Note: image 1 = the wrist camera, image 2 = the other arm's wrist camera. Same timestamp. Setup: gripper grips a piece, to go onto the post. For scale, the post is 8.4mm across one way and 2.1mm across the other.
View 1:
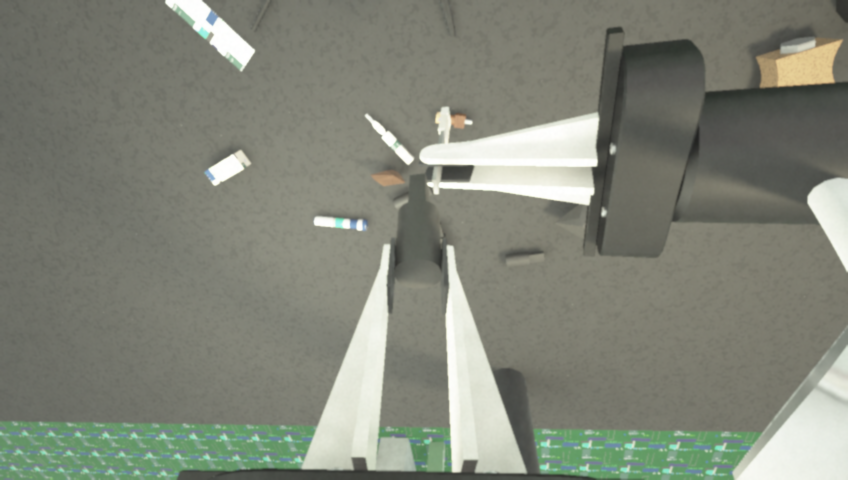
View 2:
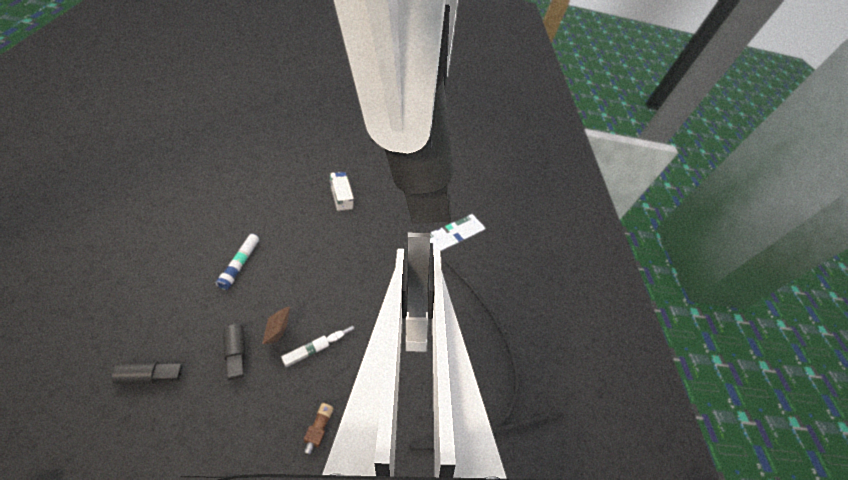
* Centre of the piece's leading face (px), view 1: (419, 184)
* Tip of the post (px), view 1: (435, 187)
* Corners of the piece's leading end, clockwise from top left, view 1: (409, 174), (425, 172), (429, 194), (414, 196)
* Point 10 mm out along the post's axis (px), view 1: (433, 198)
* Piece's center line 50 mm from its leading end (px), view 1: (418, 263)
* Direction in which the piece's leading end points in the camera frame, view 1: [0.01, -0.75, 0.66]
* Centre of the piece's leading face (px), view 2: (431, 214)
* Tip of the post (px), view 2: (419, 234)
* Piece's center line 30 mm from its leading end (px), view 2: (419, 154)
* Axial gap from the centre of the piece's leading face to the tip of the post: 3.8 mm
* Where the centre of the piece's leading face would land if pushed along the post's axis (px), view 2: (431, 221)
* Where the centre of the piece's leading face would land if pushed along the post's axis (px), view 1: (420, 180)

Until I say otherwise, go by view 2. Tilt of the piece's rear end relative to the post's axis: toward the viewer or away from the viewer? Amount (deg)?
Toward, 4 deg

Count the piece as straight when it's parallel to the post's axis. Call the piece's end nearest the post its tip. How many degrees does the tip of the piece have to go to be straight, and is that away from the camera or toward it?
4°, toward the camera

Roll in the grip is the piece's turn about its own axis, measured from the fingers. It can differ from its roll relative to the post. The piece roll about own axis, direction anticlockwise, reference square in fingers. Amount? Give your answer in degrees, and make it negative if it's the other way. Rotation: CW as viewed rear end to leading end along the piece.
10

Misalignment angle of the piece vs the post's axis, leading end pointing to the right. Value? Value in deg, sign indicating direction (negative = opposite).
10

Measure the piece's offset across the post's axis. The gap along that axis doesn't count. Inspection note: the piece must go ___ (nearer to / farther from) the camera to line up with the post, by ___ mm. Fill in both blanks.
Nearer to, 7.1 mm

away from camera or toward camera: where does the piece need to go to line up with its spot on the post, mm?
toward camera, 7.1 mm

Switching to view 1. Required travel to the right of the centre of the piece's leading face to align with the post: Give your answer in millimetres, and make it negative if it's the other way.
8.0
